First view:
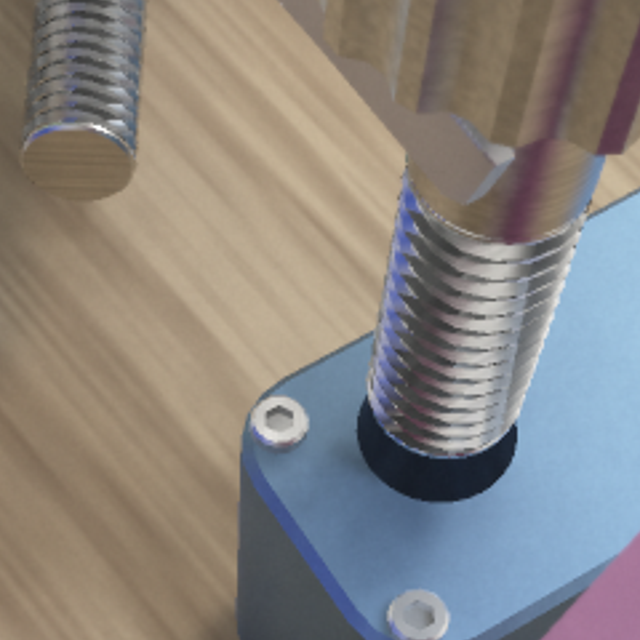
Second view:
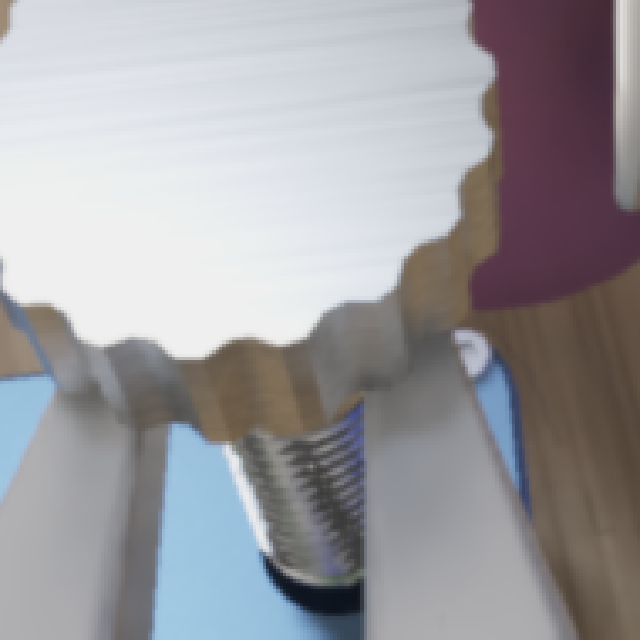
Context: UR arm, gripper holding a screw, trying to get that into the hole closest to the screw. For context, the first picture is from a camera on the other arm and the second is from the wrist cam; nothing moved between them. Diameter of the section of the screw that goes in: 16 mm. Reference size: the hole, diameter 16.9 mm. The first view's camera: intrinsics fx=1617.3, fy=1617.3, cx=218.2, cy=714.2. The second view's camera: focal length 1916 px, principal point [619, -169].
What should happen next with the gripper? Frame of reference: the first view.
It's lined up and straight, so slide it straight in.
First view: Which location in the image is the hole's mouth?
[436, 431]
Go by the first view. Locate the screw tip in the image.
[443, 394]
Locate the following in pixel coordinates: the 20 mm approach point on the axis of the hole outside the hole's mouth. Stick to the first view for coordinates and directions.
[464, 322]
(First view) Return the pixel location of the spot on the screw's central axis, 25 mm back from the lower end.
[482, 239]
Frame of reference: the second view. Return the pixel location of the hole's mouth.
[342, 532]
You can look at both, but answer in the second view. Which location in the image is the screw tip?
[335, 509]
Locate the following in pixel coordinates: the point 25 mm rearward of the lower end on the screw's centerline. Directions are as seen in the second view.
[305, 399]
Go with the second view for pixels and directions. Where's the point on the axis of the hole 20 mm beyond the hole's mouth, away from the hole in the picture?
[321, 449]
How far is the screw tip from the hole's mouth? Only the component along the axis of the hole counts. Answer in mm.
6.8 mm
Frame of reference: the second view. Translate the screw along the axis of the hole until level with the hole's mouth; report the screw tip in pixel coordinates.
[342, 536]
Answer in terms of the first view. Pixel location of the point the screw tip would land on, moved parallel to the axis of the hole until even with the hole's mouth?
[434, 428]
